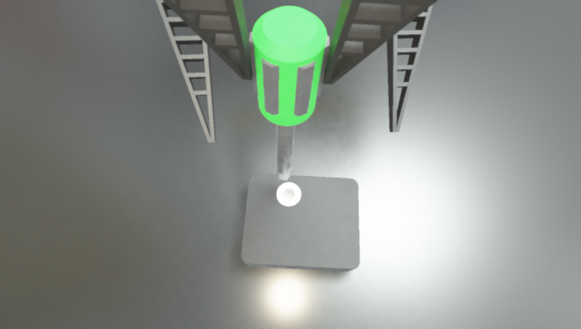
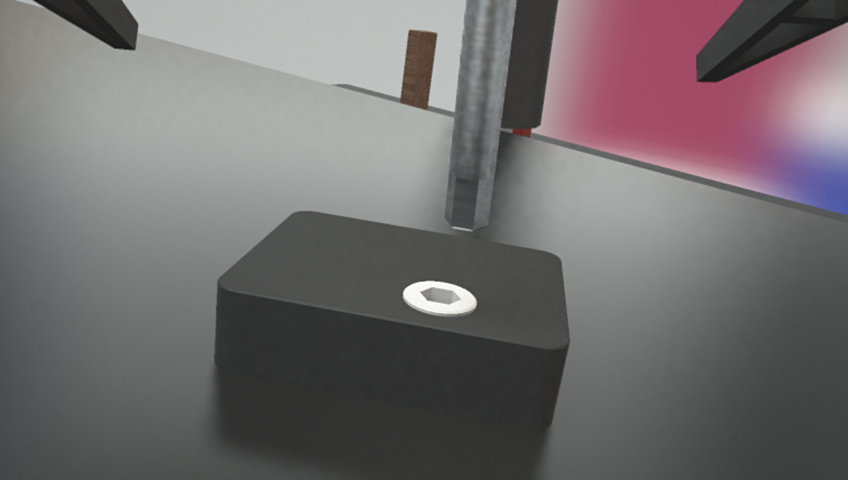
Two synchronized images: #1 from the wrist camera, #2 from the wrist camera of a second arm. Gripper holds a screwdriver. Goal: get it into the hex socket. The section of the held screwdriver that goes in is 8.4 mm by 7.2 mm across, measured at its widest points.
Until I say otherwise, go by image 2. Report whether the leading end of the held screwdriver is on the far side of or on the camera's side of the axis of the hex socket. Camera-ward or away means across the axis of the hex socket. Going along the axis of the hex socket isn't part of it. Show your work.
Image 2: lower end at (465,224), hex socket at (440,295)
Image 1: lower end at (283,174), hex socket at (288,193)
Let g be the gap along the axis, d the offset away from image 2's camera, and s the offset to the right in image 2
s ≈ 2.7 mm
In image 2 it looks 13.9 mm out along the axis: 0.92 g + 0.39 d = 13.9
In image 1 it looks 11.3 mm out along the axis: 0.28 g - 0.96 d + 0.04 s = 11.3
Solving: g = 17.8 mm, d = -6.5 mm
So: camera's side
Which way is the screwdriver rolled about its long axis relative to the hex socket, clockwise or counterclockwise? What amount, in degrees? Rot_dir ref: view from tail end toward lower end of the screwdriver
7° clockwise
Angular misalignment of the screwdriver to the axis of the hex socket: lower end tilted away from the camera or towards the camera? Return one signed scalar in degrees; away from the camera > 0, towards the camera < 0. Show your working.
Lower end at (465,224)
30 mm back along its center line: (484,61)
If it were straight, that would be at (491,60)
The difference has a component of 1.0 px towards the camera
At about 0.5 px/mm, that's 1.0 / 0.5 = 2.0 mm
Its tail end leans asin(2.0 / 30) = 4° that way, so its lower end points away from the camera
So: 4
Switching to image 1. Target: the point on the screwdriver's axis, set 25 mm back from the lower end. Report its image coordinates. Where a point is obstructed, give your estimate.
(284,155)
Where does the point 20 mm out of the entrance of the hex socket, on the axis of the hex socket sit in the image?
(288,184)
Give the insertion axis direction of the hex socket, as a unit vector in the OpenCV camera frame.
[0.01, 0.36, 0.93]
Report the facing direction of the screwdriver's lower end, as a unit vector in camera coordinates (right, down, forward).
[-0.04, 0.43, 0.90]
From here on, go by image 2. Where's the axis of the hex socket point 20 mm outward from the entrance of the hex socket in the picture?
(454,201)
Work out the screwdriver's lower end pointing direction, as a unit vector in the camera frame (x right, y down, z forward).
[-0.08, 0.92, 0.39]
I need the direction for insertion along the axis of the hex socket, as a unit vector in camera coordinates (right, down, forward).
[-0.13, 0.94, 0.33]
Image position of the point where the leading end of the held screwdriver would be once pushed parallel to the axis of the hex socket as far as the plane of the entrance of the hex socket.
(452,310)
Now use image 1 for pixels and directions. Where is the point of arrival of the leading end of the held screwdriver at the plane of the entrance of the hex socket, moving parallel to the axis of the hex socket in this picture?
(284,184)
